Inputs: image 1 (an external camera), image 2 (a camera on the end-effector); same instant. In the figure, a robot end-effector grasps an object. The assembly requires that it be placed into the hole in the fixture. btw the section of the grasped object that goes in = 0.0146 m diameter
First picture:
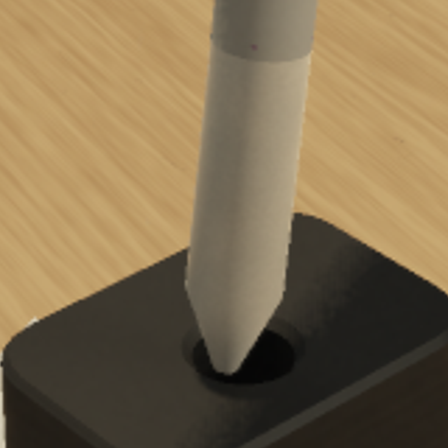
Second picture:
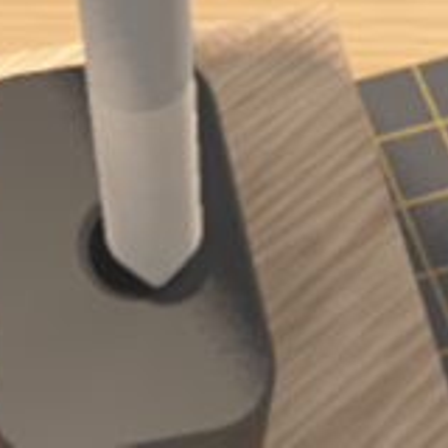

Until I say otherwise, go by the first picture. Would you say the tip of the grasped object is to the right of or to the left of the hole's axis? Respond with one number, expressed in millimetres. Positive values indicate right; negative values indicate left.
-2.8
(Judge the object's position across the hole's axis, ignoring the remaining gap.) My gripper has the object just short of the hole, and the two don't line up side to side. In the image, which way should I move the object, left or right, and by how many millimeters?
Right, 2.8 mm
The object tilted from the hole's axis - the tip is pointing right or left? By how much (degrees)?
Left, 6°
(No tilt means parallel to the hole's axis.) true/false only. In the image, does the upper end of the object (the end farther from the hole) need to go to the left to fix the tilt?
true
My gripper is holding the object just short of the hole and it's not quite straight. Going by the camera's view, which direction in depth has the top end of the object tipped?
Away from the camera
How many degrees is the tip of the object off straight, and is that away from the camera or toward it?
7°, toward the camera
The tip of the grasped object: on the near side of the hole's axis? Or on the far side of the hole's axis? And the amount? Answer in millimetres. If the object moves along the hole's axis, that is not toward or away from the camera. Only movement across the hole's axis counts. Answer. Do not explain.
Near side, 6.0 mm
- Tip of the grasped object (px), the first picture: (225, 367)
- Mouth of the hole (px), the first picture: (243, 346)
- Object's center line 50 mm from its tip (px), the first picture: (259, 59)
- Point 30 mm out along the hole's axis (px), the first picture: (241, 177)
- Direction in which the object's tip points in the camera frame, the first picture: [-0.08, 0.95, 0.29]
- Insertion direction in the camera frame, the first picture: [0.04, 0.92, 0.40]
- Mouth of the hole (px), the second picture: (134, 243)
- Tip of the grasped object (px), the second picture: (157, 275)
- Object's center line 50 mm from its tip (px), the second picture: (140, 80)
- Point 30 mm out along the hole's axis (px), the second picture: (131, 160)
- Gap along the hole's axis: 0.6 mm
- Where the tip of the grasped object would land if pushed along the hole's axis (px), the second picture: (157, 276)
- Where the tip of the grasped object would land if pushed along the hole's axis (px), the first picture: (225, 370)
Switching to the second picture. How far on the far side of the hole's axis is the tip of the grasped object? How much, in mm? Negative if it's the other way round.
-5.6
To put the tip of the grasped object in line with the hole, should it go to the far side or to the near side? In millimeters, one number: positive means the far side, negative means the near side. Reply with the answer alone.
5.6
